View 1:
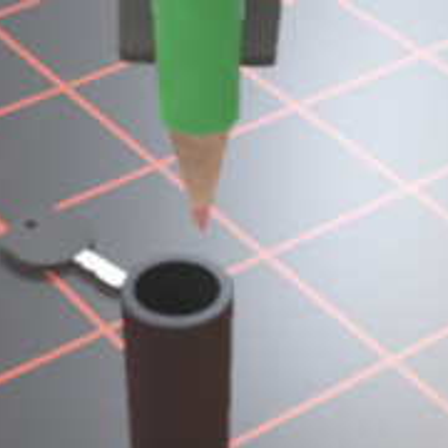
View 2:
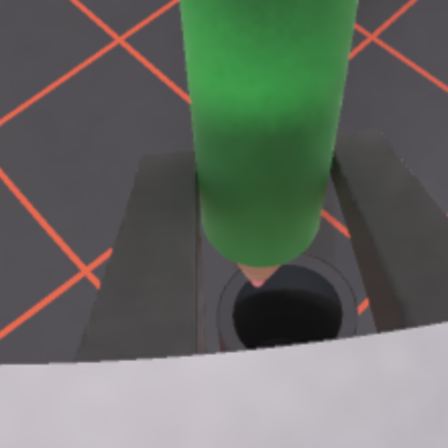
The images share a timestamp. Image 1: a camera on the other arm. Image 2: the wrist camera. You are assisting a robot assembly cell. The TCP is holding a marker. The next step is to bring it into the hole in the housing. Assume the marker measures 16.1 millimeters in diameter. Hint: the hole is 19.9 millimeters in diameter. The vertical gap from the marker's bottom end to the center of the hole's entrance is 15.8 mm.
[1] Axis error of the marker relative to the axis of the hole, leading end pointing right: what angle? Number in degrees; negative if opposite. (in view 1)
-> +0.8
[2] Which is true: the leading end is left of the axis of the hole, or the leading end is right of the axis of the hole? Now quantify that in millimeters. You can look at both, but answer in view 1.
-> 5.4 mm right
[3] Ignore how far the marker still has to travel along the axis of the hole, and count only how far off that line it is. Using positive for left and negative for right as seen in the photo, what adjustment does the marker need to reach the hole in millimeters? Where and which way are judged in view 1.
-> +5.4 mm
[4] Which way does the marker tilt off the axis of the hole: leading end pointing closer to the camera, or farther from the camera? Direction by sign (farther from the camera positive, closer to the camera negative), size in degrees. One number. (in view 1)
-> -2.4
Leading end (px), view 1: [201, 229]
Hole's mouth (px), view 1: [176, 288]
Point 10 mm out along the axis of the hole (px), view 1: [176, 250]
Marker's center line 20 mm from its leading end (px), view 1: [199, 142]
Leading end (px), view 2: [257, 281]
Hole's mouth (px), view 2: [287, 313]
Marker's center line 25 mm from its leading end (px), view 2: [260, 216]
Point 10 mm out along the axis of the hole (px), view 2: [289, 292]
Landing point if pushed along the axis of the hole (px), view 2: [257, 316]
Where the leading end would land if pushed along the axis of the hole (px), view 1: [200, 289]
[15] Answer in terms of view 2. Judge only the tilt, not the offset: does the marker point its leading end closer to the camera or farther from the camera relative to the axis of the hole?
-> Farther
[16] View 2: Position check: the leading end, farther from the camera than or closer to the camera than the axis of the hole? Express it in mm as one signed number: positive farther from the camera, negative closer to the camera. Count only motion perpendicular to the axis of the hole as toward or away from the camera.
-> -0.6
